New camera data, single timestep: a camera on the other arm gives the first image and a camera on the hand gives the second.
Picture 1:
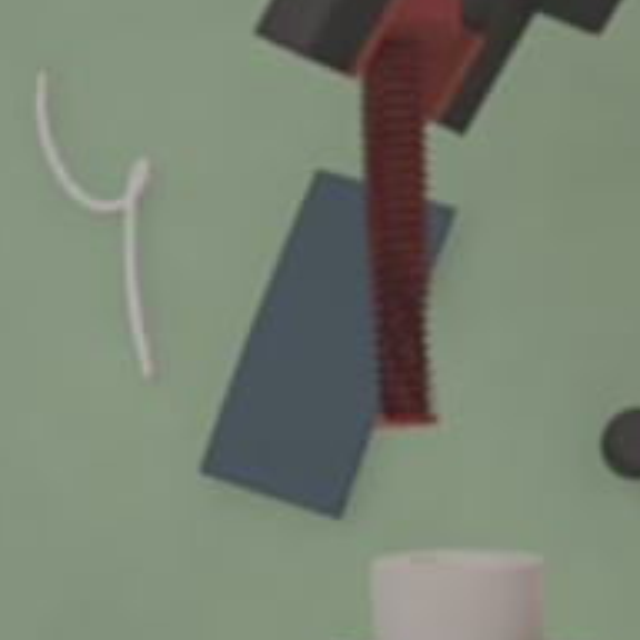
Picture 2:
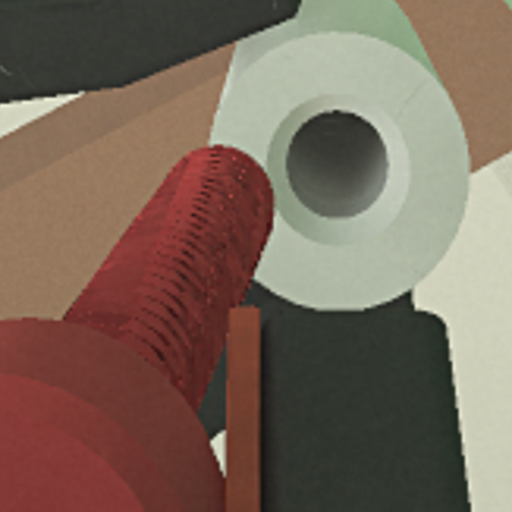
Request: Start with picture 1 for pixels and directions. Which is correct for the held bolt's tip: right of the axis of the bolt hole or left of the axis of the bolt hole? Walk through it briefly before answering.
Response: Tip at [406, 425], bolt hole at [457, 559]
Gap along the axis ≈ 20.5 mm
Pushed straight in, it lands at [409, 568]
Its miss has a component of 48.3 px left
Scale that way ≈ 6.73 px/mm
Offset = 48.3 / 6.73 = 7.2 mm
Answer: Left

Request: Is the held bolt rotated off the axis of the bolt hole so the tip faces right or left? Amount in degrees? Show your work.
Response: Tip at [406, 425]
50 mm back along its center line: [393, 81]
If it were straight, that would be at [410, 89]
The difference has a component of 16.3 px left
At about 6.97 px/mm, that's 16.3 / 6.97 = 2.3 mm
Its tail end leans asin(2.3 / 50) = 3° that way, so its tip points right
Answer: 3° right

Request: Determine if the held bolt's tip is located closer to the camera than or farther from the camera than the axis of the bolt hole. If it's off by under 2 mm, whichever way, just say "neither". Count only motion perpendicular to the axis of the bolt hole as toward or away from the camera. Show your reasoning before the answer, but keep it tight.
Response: Picture 1: tip at [406, 425], bolt hole at [457, 559]
Picture 2: tip at [220, 203], bolt hole at [337, 169]
Let g be the gap along the axis, d the offset away from picture 1's camera, and s the offset to the right in picture 1
s ≈ -7.2 mm
In picture 1 it looks 19.3 mm out along the axis: 0.99 g + 0.12 d = 19.3
In picture 2 it looks -10.3 mm across the axis (right is positive): 0.9 d + 0.44 s = -10.3
Solving: g = 20.5 mm, d = -7.9 mm
Answer: Closer

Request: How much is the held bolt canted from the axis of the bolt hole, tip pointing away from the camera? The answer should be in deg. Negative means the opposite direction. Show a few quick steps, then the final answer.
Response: Tip at [406, 425]
50 mm back along its center line: [393, 81]
If it were straight, that would be at [410, 89]
The difference has a component of 9.6 px closer to the camera
At about 2.31 px/mm, that's 9.6 / 2.31 = 4.2 mm
Its tail end leans asin(4.2 / 50) = 5° that way, so its tip points farther from the camera
Answer: 5

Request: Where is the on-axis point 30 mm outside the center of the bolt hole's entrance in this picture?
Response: [455, 362]

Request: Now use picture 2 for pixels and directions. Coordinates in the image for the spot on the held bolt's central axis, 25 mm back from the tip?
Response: [164, 302]

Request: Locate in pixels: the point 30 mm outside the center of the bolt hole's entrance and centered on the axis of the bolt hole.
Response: [347, 263]

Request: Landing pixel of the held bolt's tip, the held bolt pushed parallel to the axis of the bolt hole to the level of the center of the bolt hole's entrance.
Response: [231, 147]

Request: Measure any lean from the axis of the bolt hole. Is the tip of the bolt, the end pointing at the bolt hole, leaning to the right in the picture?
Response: Yes
